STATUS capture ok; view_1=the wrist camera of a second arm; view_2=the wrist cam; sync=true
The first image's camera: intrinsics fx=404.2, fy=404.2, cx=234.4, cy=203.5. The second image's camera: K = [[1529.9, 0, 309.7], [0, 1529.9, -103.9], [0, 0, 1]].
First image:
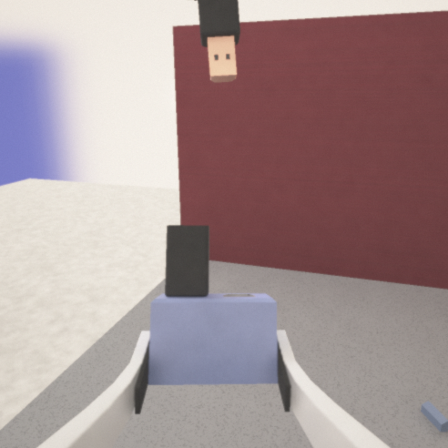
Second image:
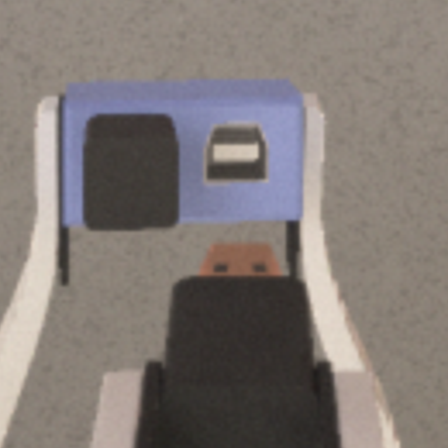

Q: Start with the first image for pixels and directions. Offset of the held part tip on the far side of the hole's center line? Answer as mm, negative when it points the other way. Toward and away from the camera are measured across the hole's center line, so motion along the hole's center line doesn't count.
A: -0.6
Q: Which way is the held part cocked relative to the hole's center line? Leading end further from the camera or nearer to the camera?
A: further
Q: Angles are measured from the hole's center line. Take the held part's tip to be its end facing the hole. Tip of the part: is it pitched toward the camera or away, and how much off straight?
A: Away, 10°
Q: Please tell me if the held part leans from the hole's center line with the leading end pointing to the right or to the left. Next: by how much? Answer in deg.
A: right, 5 degrees
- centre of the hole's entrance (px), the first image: x=238, y=295
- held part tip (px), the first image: x=223, y=79
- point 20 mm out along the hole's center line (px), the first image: x=238, y=227
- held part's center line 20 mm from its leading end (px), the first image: x=218, y=14
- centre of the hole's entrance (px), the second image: x=236, y=153
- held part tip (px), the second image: x=240, y=278
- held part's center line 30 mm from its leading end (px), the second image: x=238, y=443
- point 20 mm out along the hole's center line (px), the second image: x=249, y=180
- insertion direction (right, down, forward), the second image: [-0.13, -0.01, 0.99]
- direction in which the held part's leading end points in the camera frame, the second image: [-0.04, -0.18, 0.98]
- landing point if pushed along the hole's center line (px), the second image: x=201, y=156
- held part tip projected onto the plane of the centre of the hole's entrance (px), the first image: x=221, y=295
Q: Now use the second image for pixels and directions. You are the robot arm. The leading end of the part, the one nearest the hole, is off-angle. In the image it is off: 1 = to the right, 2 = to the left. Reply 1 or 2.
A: 1
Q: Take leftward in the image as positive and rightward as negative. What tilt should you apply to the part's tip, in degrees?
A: 5°
